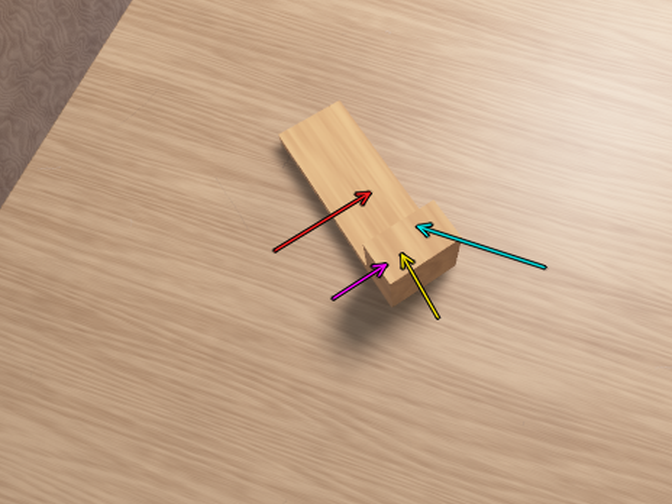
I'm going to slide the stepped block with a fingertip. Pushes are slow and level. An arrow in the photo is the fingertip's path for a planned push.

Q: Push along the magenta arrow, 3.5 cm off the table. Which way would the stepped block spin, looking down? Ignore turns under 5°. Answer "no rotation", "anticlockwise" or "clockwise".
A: anticlockwise
